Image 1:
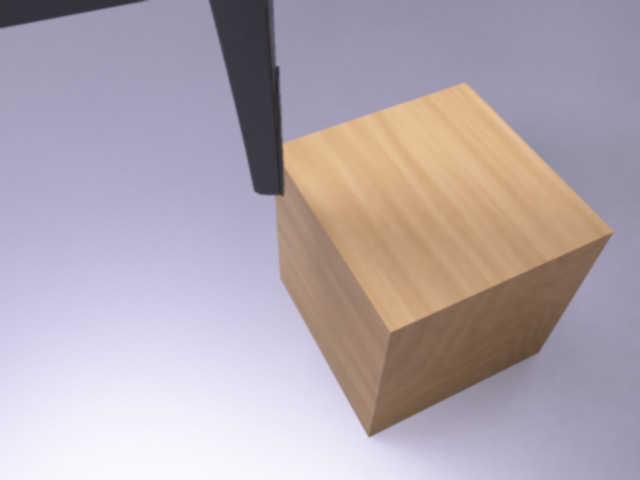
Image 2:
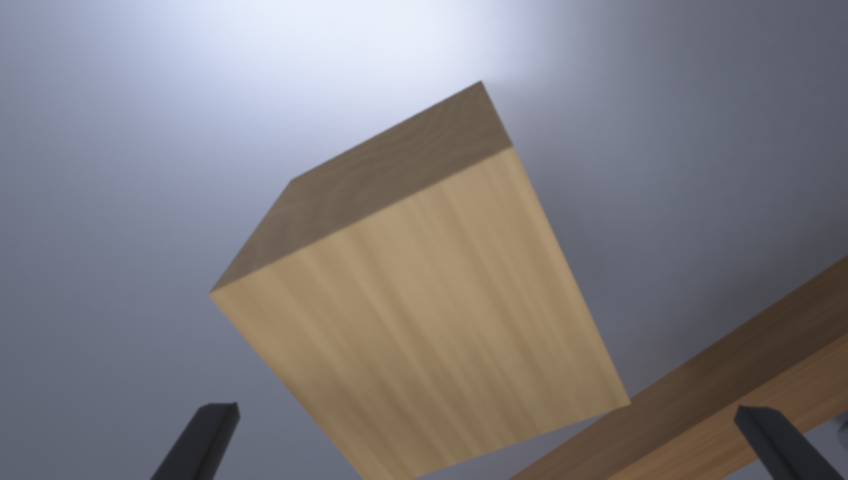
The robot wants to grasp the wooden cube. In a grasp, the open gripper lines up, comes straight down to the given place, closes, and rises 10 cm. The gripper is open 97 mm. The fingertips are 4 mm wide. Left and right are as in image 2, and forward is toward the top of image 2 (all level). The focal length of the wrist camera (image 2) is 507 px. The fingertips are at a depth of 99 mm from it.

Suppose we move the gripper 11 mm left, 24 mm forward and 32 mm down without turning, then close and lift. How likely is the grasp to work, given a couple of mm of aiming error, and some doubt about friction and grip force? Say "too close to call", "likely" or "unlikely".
too close to call
